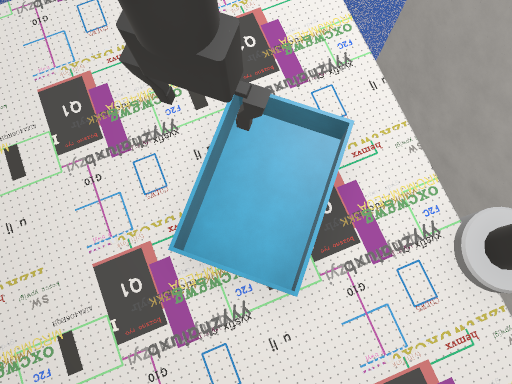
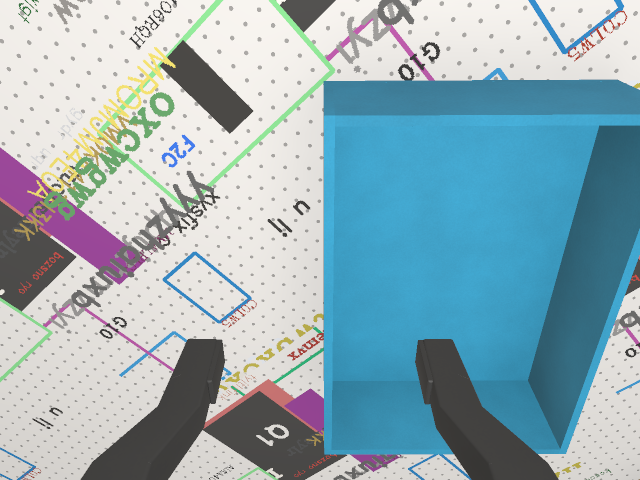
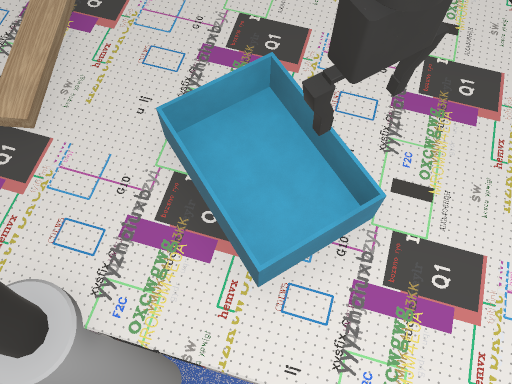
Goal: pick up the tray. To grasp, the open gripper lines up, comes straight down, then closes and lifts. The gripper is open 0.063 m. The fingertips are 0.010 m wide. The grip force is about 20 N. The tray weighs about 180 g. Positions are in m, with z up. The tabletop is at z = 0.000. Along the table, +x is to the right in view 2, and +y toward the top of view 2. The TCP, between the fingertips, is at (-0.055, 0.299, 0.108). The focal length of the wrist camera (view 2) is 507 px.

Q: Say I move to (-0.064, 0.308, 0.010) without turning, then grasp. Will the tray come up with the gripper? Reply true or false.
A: true

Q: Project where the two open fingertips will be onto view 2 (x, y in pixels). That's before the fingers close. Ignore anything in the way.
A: (236, 197) and (366, 197)

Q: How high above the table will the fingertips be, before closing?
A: 0.010 m

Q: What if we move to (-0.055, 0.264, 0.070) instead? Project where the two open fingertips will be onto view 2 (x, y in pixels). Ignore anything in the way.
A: (246, 351) and (394, 351)

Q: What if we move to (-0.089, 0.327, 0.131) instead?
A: (64, 330) and (307, 331)

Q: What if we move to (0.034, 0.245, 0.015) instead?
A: (426, 306) and (542, 306)

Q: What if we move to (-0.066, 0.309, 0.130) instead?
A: (168, 378) and (393, 379)
